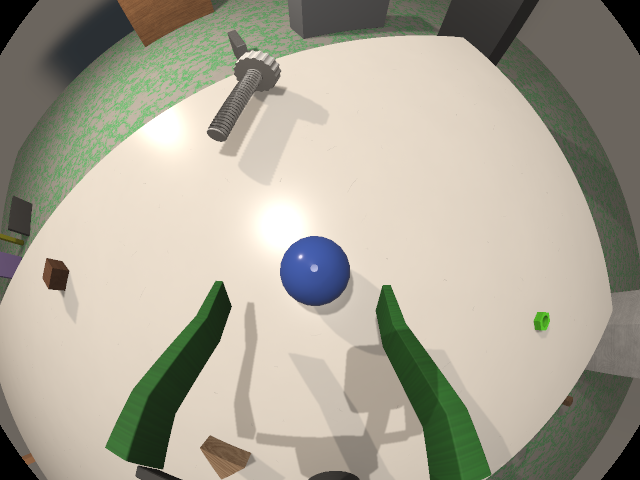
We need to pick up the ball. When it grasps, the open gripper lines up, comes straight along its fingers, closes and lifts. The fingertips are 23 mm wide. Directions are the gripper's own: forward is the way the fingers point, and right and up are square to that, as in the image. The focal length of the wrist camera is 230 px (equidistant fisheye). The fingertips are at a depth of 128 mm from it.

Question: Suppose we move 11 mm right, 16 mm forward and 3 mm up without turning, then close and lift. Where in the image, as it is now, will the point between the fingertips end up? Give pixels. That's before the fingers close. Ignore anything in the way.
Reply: (321, 275)

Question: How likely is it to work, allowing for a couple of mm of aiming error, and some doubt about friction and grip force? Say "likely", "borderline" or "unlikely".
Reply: likely
